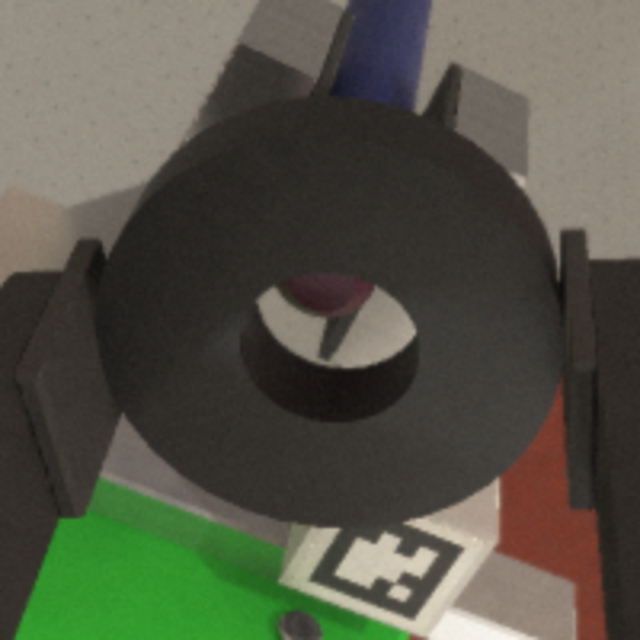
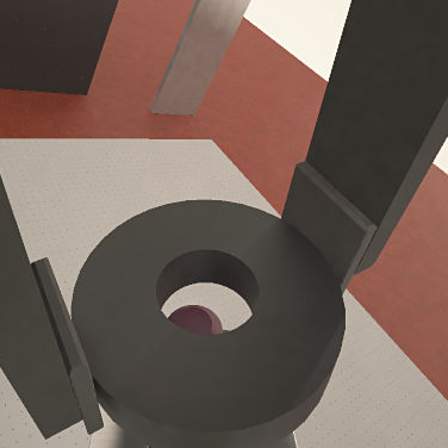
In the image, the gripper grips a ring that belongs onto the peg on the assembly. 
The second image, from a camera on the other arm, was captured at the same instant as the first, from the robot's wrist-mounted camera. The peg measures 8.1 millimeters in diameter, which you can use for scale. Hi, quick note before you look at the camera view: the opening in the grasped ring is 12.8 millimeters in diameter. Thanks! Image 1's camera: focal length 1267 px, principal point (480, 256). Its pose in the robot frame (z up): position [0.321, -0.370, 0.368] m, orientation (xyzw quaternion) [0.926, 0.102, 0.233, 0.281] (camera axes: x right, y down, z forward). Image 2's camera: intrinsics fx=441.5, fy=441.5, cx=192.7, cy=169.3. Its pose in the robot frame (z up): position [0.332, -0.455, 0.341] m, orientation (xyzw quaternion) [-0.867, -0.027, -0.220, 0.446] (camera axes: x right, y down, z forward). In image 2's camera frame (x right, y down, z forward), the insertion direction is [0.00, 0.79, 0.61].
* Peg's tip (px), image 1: (321, 283)
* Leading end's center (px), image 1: (341, 298)
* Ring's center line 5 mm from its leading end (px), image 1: (333, 334)
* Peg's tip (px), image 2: (193, 323)
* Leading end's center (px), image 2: (206, 321)
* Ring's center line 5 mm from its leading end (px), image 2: (207, 298)
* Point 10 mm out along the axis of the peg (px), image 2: (193, 275)
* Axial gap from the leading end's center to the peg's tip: 0.0007 m
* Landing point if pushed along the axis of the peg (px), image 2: (206, 324)
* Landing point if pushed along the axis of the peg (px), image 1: (342, 293)
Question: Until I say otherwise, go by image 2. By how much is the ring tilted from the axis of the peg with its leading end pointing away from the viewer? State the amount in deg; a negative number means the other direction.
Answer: 0
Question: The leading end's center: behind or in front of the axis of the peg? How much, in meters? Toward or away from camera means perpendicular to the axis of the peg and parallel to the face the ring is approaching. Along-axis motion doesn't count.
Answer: In front, 0.0001 m
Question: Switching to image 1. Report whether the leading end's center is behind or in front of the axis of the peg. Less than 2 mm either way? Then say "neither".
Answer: neither
